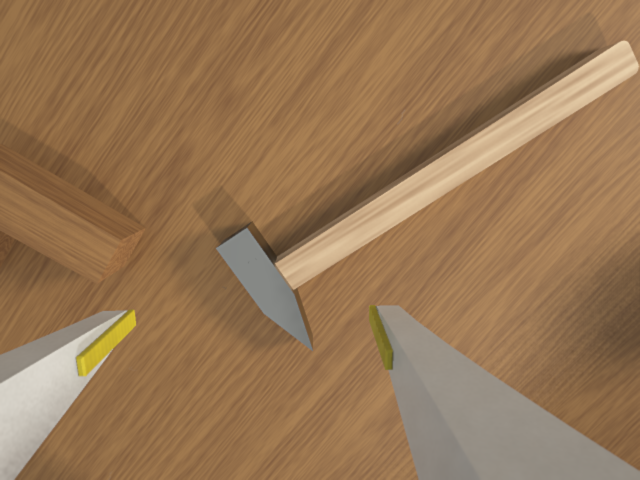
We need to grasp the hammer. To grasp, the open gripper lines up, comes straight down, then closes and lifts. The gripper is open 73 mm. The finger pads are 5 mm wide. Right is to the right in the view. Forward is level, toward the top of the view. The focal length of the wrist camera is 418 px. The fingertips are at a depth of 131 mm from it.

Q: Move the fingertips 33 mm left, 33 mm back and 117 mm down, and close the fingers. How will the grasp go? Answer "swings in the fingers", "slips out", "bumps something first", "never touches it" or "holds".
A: bumps something first

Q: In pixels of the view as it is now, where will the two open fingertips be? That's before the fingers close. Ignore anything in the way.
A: (165, 290) and (286, 288)

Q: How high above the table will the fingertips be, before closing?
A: 14 mm

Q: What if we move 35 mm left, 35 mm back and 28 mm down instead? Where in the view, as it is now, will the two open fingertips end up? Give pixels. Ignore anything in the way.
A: (83, 372) and (268, 368)

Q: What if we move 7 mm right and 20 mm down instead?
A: (178, 294) and (380, 291)

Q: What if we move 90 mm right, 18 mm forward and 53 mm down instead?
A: (392, 226) and (560, 224)

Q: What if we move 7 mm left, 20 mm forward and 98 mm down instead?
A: (194, 207) and (332, 205)

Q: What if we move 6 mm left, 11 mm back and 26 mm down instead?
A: (150, 317) and (342, 314)
